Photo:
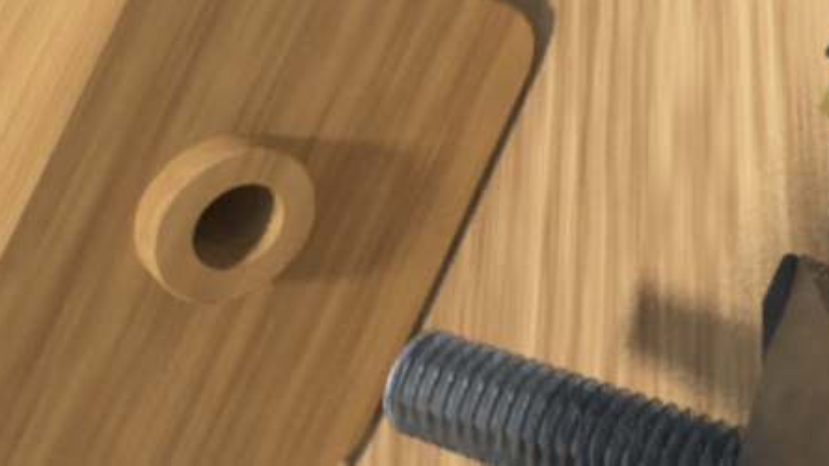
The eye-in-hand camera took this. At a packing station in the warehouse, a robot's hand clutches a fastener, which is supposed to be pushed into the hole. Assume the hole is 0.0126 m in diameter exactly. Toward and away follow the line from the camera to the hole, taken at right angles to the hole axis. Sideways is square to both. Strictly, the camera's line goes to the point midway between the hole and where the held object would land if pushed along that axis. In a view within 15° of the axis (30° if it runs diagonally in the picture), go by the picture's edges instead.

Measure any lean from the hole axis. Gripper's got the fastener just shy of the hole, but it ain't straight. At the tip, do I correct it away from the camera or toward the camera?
Away
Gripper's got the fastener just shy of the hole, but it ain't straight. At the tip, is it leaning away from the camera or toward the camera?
Toward
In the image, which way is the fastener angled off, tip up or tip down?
Tip down
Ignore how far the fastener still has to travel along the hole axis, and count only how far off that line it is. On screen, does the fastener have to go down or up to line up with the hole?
Down
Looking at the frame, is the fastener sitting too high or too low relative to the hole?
Too high
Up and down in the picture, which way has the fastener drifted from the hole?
Up
